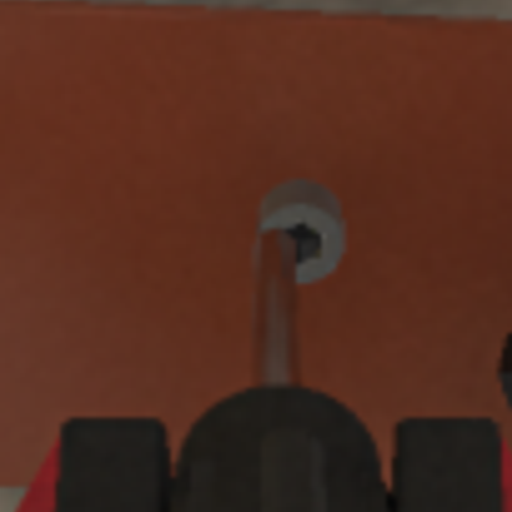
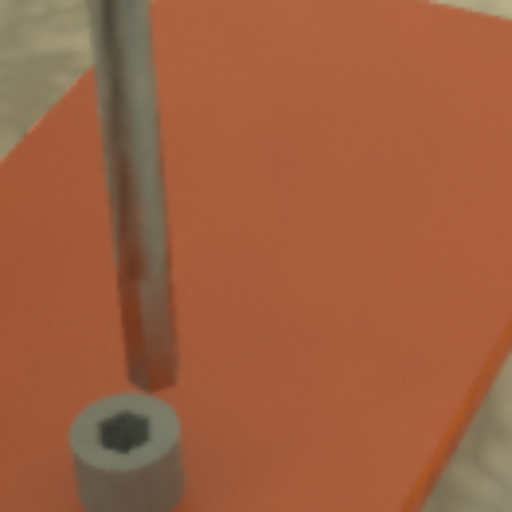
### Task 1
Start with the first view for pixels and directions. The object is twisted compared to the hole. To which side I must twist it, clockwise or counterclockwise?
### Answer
Counterclockwise

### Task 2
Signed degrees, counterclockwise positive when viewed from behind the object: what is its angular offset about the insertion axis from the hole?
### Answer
-12

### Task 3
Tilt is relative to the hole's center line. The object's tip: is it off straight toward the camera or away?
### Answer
Away, by 2°.

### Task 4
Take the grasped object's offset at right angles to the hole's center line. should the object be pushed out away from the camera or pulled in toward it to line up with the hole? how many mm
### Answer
pushed out away from the camera, 1 mm

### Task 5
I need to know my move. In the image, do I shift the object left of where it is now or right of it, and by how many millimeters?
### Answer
Right of it, 2 mm

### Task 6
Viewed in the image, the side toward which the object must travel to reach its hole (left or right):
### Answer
Right

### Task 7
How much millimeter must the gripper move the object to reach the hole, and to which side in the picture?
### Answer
2 mm to the right
